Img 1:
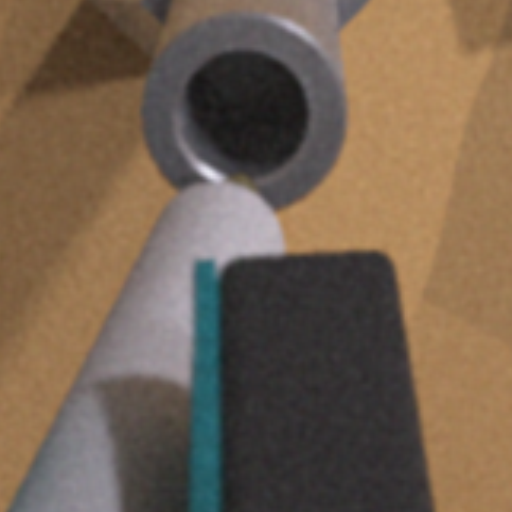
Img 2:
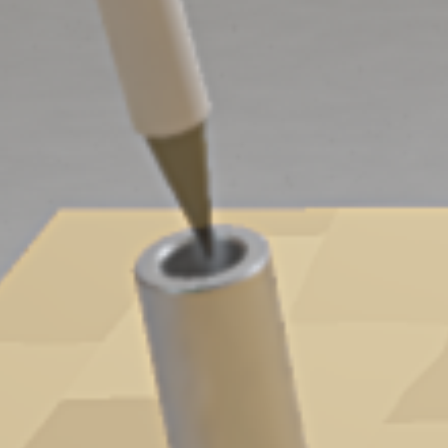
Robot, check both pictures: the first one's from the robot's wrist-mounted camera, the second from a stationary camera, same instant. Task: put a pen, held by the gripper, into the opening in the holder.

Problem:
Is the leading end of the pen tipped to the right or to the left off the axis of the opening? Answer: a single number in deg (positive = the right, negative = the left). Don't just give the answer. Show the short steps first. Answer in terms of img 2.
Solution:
Leading end at (210, 257)
30 mm back along its center line: (146, 27)
If it were straight, that would be at (165, 21)
The difference has a component of 20.6 px to the left
At about 9.12 px/mm, that's 20.6 / 9.12 = 2.3 mm
Its tail end leans asin(2.3 / 30) = 4° that way, so its leading end points to the right
Final answer: 4
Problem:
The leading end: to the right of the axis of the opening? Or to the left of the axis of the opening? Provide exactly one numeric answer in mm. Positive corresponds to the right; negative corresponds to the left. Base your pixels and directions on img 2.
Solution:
1.0
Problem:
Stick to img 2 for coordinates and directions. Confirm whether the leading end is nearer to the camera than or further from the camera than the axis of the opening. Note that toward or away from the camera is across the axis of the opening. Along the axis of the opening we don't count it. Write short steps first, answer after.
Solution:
Img 2: leading end at (210, 257), opening at (201, 256)
Img 1: leading end at (245, 176), opening at (244, 115)
Let g be the gap along the axis, d the offset away from img 2's camera, and s the offset to the right in img 2
s ≈ 1.0 mm
In img 2 it looks -0.3 mm out along the axis: 0.89 g + 0.46 d = -0.3
In img 1 it looks 4.4 mm out along the axis: 0.23 g - 0.97 d + 0.1 s = 4.4
Solving: g = 1.7 mm, d = -4.0 mm
Final answer: nearer
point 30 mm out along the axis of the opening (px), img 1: (232, 227)
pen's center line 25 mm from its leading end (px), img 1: (206, 277)
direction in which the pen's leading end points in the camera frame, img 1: [0.13, -0.06, 0.99]
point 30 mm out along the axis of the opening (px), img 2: (156, 22)
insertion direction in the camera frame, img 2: [0.10, 0.88, 0.46]
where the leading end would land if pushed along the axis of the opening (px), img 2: (213, 270)
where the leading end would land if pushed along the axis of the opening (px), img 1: (246, 170)
